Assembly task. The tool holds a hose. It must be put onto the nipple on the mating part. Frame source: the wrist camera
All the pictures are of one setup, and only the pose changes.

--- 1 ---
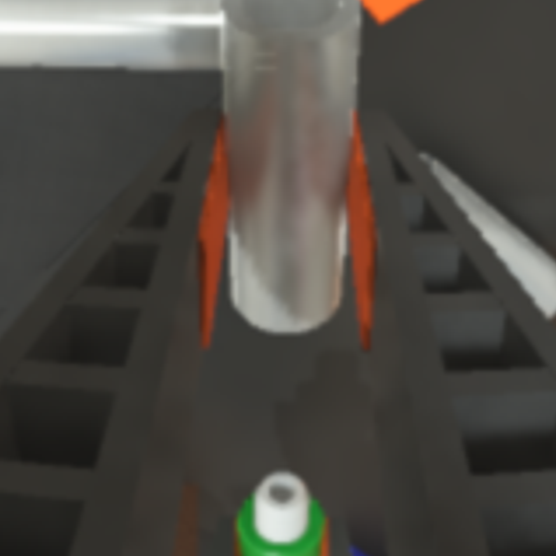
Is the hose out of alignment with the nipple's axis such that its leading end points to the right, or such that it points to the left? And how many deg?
0°
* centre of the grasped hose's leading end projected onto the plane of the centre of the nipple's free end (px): (282, 491)

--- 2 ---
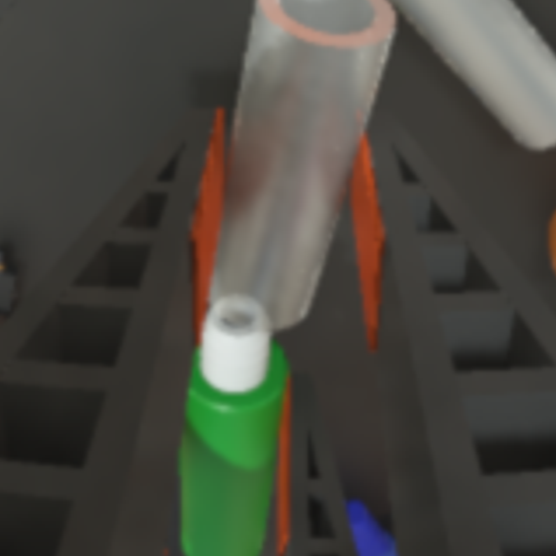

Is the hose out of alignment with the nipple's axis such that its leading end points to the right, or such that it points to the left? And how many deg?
left, 6°
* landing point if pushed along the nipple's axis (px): (254, 326)

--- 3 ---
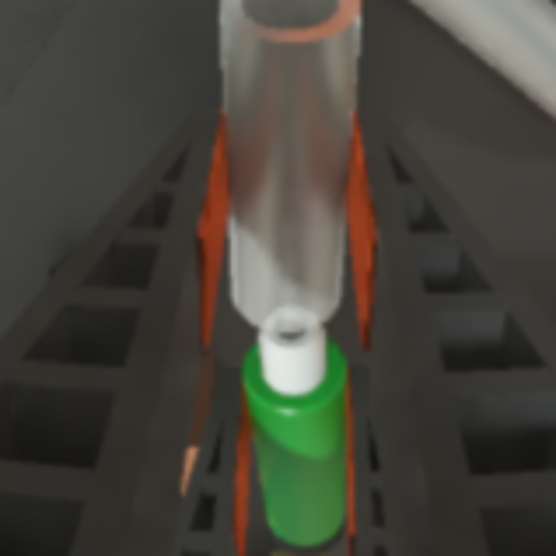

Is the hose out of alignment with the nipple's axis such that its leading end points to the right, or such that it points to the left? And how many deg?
left, 4°
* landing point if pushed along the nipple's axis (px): (291, 348)

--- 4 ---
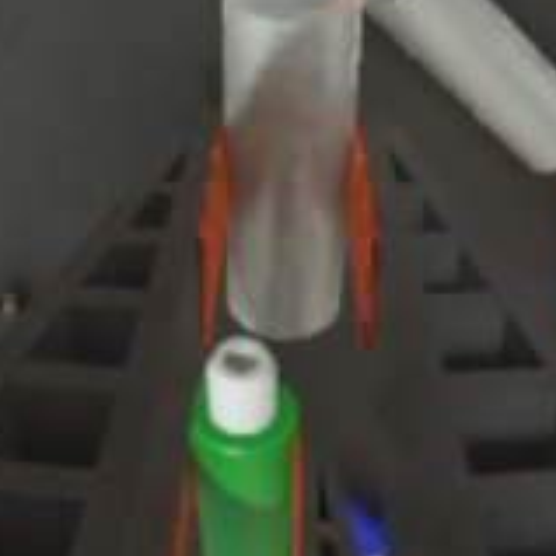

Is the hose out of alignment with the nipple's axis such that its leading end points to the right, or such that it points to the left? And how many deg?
0°
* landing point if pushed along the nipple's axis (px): (282, 351)

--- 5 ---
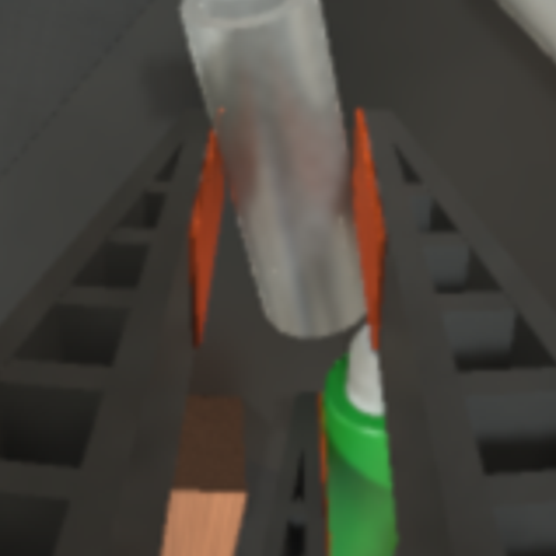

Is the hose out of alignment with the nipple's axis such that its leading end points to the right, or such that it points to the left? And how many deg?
right, 12°
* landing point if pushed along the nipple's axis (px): (316, 342)

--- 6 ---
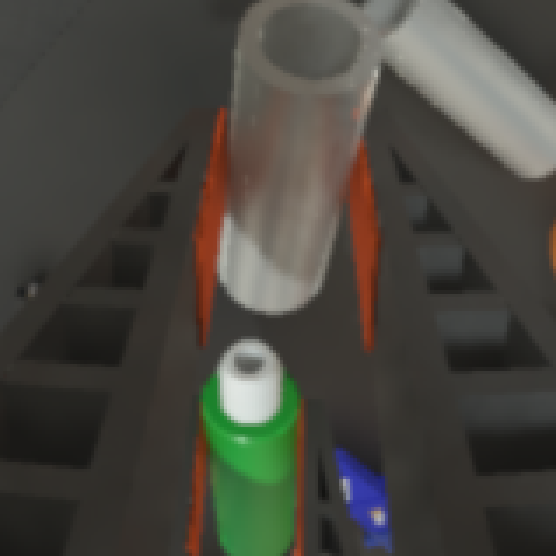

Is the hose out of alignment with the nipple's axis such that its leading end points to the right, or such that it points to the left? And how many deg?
left, 5°
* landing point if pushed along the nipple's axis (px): (271, 357)

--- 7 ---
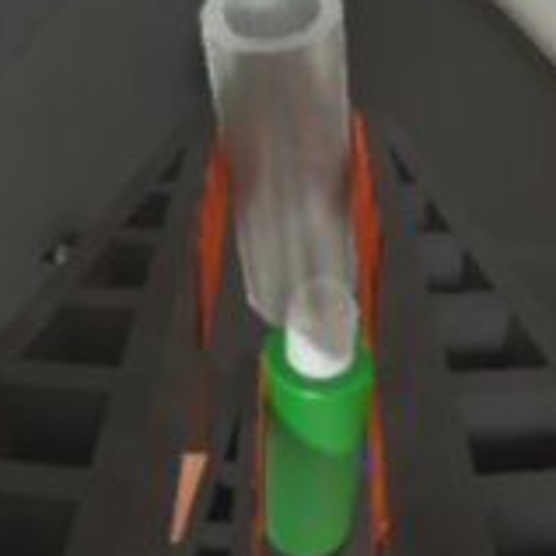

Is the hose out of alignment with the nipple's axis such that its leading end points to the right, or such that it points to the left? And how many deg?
right, 5°
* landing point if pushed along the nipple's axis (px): (300, 300)
